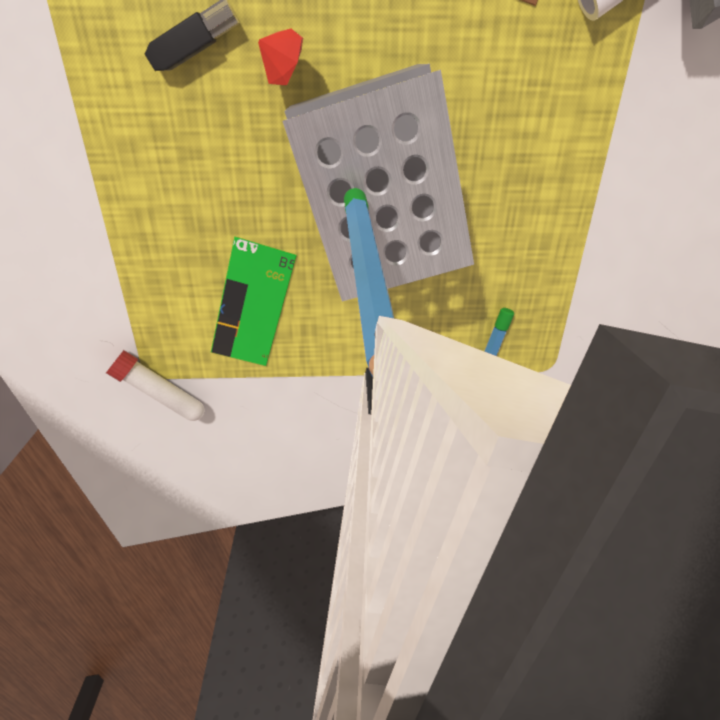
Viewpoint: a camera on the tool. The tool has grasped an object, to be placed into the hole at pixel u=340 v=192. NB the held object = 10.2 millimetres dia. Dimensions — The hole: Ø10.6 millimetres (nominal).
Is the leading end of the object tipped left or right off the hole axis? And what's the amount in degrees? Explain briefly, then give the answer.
Leading end at (355, 198)
50 mm back along its center line: (363, 242)
If it were straight, that would be at (359, 230)
The difference has a component of 3.6 px right
At about 2.73 px/mm, that's 3.6 / 2.73 = 1.3 mm
Its tail end leans asin(1.3 / 50) = 1° that way, so its leading end points left
Answer: 1° left
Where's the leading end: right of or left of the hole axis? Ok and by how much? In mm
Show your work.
Leading end at (355, 198), hole at (340, 192)
Gap along the axis ≈ 6.5 mm
Pushed straight in, it lands at (354, 195)
Its miss has a component of 13.8 px right
Scale that way ≈ 2.17 px/mm
Offset = 13.8 / 2.17 = 6.4 mm
Answer: 6.4 mm right
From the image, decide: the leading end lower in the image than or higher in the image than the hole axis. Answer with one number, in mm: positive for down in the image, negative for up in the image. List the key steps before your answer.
Leading end at (355, 198), hole at (340, 192)
Gap along the axis ≈ 6.5 mm
Pushed straight in, it lands at (354, 195)
Its miss has a component of 3.4 px down in the image
Scale that way ≈ 2.24 px/mm
Offset = 3.4 / 2.24 = 1.5 mm
Answer: 1.5
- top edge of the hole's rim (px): (340, 180)
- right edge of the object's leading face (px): (364, 198)
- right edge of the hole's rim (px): (352, 192)
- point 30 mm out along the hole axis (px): (341, 208)
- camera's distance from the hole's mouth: 24.0 cm
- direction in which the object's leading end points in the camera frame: [-0.07, -0.59, 0.81]
